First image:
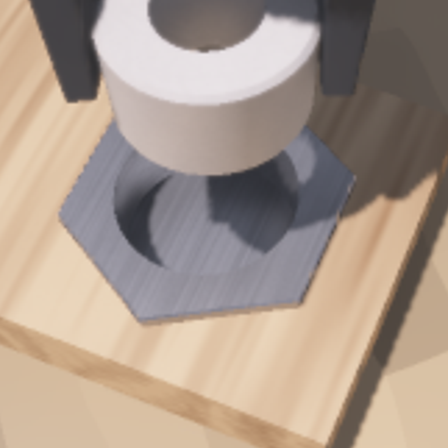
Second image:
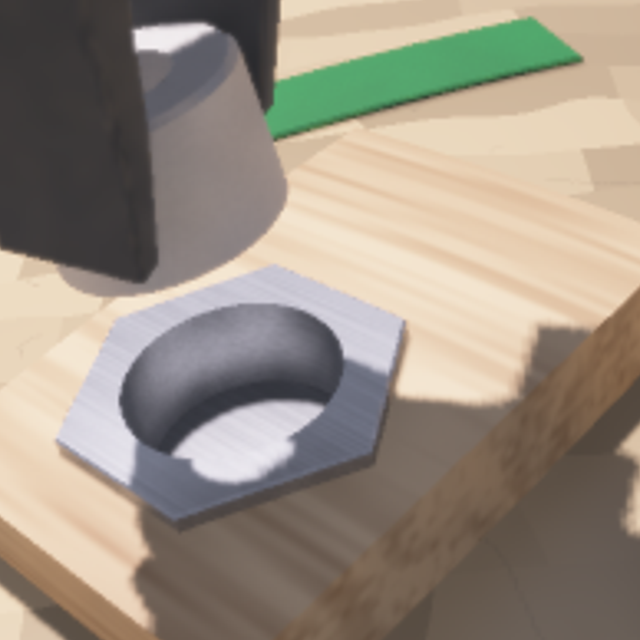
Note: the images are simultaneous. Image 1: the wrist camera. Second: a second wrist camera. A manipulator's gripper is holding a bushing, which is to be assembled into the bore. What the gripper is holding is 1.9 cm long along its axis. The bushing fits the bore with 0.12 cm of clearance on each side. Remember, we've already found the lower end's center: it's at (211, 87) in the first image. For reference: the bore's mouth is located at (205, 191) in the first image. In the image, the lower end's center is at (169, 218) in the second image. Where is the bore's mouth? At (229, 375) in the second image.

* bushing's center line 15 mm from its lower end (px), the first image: (207, 24)
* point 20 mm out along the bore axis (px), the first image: (196, 123)
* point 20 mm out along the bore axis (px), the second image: (191, 258)
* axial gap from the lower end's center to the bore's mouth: 28 mm
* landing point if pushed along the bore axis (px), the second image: (226, 389)
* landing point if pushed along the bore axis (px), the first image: (222, 188)
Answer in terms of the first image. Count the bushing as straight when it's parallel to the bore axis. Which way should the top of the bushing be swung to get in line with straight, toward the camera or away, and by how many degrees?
Away from the camera, 5°
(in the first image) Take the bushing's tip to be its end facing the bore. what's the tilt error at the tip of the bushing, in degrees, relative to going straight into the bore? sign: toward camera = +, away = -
-5°
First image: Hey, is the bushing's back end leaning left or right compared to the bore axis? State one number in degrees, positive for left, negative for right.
-1
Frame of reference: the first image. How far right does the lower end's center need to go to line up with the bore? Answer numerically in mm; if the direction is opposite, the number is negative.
-3
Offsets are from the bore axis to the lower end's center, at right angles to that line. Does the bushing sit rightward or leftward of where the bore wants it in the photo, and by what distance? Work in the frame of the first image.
Rightward, 3 mm
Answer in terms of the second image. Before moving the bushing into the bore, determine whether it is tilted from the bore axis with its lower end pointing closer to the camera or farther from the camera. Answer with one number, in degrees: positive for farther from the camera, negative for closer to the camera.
-1
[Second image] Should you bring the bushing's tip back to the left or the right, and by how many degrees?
The left, 5°
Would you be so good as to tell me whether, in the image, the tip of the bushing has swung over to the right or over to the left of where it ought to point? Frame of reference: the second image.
It has swung 5° over to the right.
